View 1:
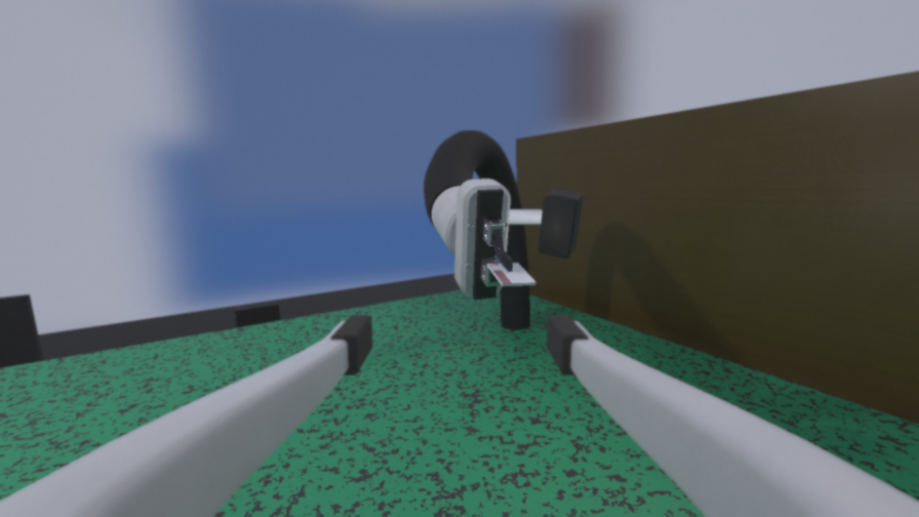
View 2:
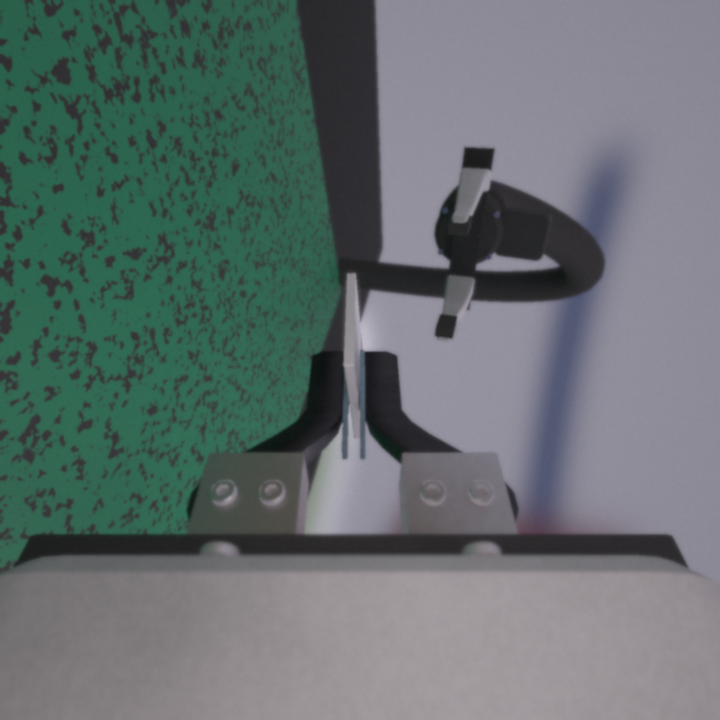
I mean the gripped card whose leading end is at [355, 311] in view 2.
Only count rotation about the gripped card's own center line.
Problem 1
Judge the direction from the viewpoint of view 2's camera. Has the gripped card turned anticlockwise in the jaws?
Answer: Yes
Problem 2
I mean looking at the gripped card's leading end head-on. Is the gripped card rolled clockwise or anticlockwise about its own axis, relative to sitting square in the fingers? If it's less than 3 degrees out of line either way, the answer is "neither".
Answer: Clockwise
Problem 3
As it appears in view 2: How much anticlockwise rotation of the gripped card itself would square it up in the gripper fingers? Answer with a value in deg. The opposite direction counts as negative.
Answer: -4
